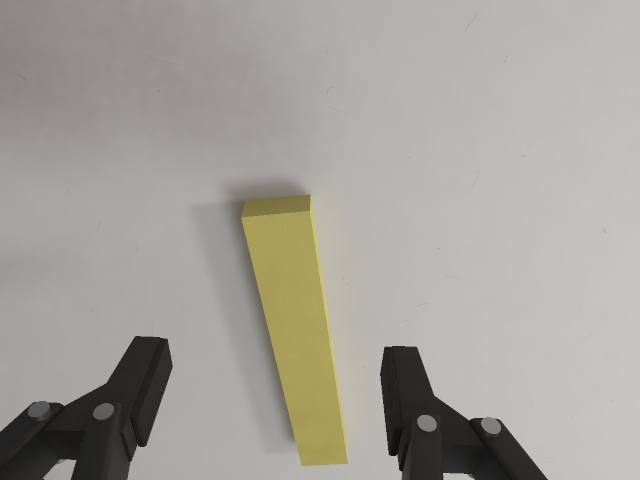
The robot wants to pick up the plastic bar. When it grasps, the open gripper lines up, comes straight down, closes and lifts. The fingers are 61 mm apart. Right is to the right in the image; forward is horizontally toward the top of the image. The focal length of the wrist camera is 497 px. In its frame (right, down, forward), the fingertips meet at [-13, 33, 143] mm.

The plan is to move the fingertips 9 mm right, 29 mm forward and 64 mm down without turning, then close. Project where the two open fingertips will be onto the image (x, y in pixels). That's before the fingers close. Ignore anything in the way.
[227, 161] and [395, 168]

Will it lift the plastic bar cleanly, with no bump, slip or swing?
No.

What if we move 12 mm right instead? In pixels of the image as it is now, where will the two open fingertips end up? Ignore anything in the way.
[213, 352] and [424, 360]

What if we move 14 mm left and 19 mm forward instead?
[106, 301] and [334, 309]

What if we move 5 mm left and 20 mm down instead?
[171, 304] and [360, 311]

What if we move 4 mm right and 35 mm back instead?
[199, 425] and [385, 432]

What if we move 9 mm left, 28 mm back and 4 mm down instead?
[161, 402] and [347, 409]

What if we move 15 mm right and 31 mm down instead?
[238, 284] and [417, 291]

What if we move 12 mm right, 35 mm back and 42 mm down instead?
[242, 334] and [395, 340]
